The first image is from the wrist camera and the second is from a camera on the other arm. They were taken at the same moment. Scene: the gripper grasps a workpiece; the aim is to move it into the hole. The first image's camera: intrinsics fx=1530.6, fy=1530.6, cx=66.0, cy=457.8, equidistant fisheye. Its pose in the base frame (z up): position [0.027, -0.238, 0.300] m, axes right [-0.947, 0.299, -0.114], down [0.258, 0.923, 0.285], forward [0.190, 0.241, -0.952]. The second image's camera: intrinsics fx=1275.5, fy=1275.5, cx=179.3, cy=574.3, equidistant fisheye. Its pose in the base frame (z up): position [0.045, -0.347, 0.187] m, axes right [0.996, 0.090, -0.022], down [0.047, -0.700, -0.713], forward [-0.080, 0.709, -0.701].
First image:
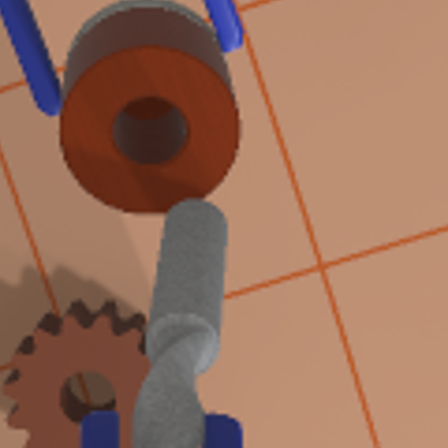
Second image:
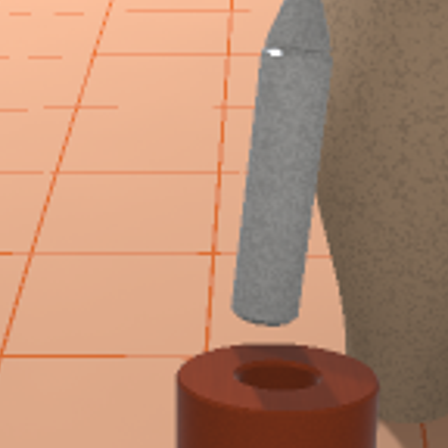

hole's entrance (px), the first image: (149, 132)
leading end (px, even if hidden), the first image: (196, 225)
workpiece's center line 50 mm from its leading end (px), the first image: (173, 423)
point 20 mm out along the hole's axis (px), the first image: (153, 188)
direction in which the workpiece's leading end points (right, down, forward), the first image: [0.12, -0.54, 0.83]
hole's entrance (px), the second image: (278, 374)
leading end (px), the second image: (263, 317)
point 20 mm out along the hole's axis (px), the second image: (283, 206)
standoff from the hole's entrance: 3 mm
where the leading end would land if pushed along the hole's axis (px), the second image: (263, 338)
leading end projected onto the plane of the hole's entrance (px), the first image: (195, 217)
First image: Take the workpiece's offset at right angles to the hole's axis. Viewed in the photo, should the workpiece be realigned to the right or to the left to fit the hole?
Left
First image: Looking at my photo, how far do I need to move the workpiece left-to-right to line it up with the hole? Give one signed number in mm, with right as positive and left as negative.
-5 mm
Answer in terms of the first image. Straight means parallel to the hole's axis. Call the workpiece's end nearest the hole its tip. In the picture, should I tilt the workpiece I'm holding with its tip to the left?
Yes
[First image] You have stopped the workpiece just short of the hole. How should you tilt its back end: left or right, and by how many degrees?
Right, 5°
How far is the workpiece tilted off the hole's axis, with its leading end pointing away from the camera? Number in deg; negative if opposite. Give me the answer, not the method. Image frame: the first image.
-1
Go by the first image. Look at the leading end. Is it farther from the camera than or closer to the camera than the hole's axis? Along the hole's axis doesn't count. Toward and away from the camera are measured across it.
farther
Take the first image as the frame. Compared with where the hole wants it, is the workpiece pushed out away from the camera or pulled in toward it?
Pushed out
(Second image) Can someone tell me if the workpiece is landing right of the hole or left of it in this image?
It's landing left of it.
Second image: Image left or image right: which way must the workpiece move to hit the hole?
Image right
